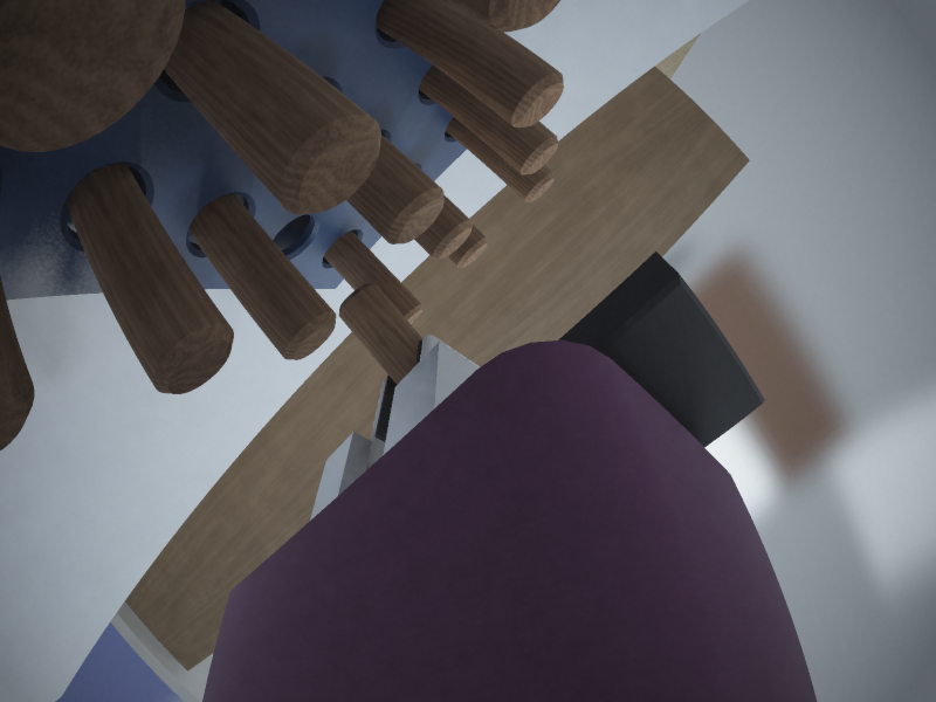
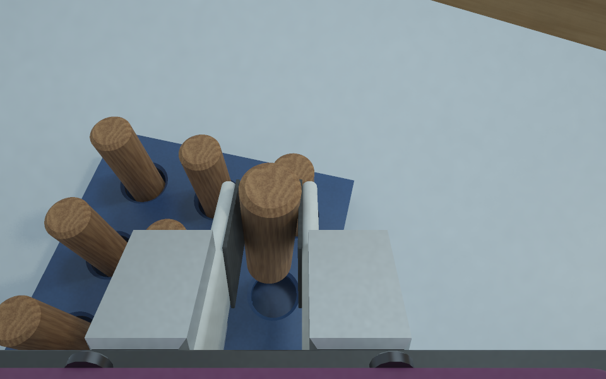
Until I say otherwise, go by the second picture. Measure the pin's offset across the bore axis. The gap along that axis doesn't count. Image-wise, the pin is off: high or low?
High
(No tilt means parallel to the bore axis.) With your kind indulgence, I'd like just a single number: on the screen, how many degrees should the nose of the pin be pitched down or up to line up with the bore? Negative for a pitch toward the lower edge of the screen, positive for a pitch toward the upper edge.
+2°
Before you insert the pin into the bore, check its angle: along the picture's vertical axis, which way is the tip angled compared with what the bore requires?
Down
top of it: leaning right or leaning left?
right
